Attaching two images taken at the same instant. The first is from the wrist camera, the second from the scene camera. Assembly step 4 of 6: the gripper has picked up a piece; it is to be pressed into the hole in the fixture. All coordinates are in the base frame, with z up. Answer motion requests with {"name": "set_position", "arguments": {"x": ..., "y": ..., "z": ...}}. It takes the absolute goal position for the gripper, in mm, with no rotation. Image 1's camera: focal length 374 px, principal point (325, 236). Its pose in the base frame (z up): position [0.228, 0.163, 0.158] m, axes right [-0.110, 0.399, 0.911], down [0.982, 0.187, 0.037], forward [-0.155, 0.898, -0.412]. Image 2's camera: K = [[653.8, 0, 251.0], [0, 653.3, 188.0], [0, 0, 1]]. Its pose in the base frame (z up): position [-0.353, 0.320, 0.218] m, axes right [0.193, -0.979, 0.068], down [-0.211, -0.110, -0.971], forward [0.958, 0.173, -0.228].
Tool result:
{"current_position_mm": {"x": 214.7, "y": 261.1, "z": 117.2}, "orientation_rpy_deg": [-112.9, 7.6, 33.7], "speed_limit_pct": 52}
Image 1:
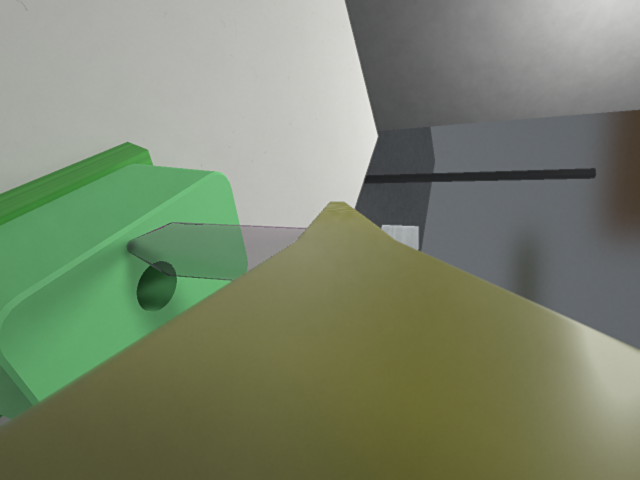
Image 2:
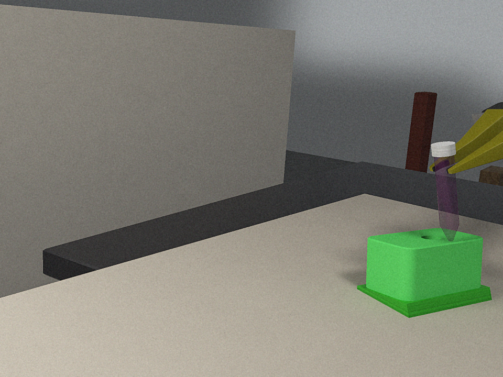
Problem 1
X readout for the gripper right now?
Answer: 214.7
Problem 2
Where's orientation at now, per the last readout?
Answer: [-112.9, 7.6, 33.7]
